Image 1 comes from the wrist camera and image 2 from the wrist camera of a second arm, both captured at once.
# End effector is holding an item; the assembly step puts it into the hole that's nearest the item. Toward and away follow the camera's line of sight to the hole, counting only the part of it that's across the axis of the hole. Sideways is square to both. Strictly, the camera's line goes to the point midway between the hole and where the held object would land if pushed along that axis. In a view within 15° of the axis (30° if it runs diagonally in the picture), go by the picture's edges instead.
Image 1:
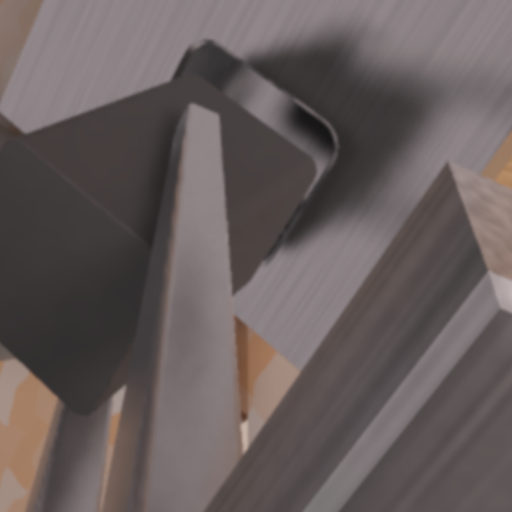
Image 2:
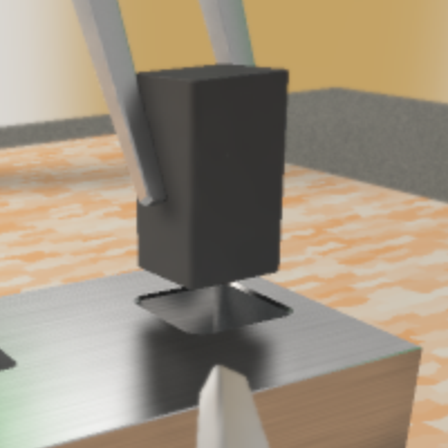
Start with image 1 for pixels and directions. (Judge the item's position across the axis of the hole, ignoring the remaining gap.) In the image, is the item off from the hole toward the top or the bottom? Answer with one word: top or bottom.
bottom
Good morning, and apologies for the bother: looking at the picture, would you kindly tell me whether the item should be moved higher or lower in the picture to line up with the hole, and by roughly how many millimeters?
Higher, by 2.6 mm
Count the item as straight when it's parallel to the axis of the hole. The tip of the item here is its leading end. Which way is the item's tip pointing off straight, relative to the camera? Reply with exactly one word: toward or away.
away
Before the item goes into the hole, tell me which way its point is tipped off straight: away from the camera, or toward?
Away
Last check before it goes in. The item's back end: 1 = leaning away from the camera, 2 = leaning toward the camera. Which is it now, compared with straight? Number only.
2
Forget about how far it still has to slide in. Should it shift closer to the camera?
No
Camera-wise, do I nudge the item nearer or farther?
farther
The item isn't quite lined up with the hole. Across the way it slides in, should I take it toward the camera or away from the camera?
away
